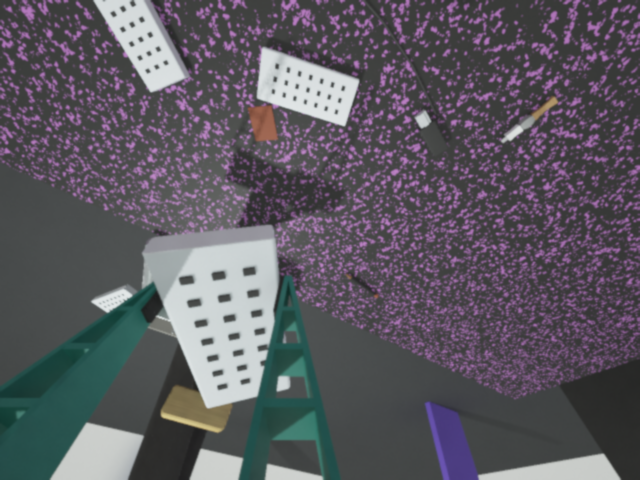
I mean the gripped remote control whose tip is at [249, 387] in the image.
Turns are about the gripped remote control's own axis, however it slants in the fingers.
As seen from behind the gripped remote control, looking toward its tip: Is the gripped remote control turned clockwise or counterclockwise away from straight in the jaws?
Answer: counterclockwise

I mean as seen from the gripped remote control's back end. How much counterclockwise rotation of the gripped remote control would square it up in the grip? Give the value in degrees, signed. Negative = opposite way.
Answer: -14

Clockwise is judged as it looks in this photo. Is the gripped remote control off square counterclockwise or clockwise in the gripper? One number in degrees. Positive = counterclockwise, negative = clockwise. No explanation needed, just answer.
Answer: 14

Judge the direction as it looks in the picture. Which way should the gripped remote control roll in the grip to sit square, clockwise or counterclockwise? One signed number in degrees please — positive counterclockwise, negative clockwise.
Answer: -14
